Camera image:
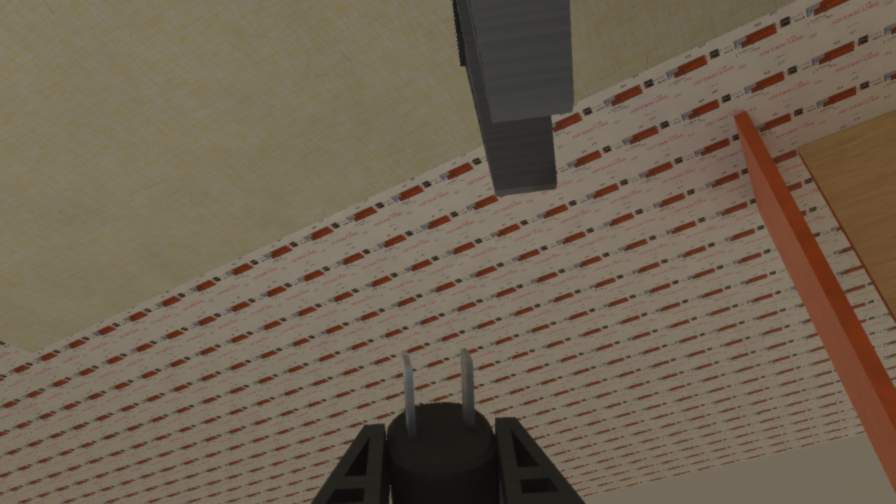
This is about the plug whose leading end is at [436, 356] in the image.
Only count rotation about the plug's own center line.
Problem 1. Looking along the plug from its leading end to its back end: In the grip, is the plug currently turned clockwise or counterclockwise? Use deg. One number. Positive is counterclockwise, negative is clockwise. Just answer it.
8.4
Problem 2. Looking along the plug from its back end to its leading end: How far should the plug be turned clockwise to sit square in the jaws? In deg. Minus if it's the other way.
-8.4
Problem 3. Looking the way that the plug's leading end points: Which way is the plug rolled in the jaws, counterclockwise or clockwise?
Clockwise
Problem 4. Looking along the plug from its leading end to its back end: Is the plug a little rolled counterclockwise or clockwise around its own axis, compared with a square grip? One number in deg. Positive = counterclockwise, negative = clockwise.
8.4
